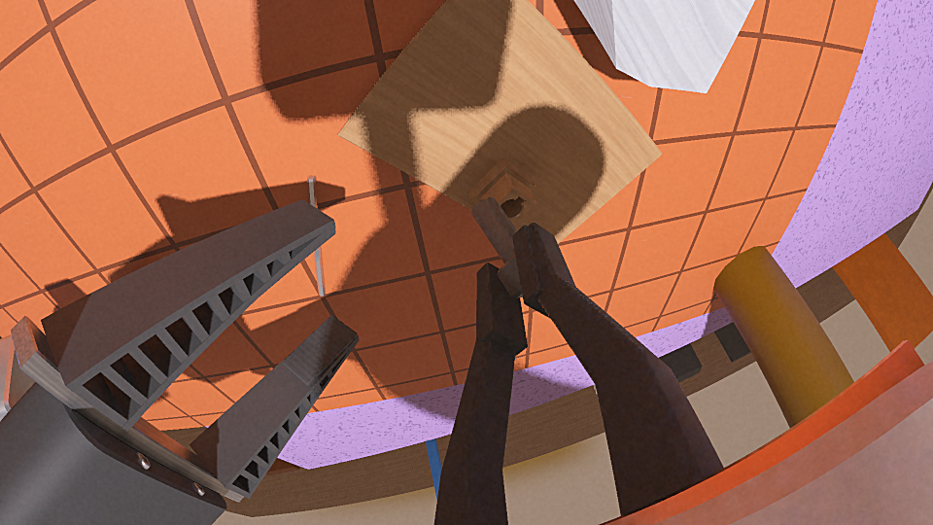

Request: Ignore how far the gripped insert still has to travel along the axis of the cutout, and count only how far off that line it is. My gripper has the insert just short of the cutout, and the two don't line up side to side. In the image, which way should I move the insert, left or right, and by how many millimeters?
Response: Right, 9.1 mm
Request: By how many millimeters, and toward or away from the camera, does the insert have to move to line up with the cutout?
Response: 14.0 mm away from the camera.
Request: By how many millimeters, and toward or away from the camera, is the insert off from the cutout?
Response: 14.0 mm toward the camera.
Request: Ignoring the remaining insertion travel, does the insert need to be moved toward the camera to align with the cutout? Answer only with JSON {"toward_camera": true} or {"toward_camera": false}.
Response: {"toward_camera": false}
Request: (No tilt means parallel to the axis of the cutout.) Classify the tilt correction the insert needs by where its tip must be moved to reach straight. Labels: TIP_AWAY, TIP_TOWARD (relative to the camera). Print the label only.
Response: TIP_AWAY
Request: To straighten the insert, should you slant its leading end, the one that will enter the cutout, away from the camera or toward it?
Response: away
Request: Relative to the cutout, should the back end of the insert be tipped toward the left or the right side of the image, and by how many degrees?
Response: Toward the left side, 11 degrees
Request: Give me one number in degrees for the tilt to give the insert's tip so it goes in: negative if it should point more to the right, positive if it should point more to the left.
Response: -11°
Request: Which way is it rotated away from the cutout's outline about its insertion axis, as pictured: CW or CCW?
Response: CCW
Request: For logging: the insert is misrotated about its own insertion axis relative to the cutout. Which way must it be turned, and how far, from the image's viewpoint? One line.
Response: clockwise 5 degrees
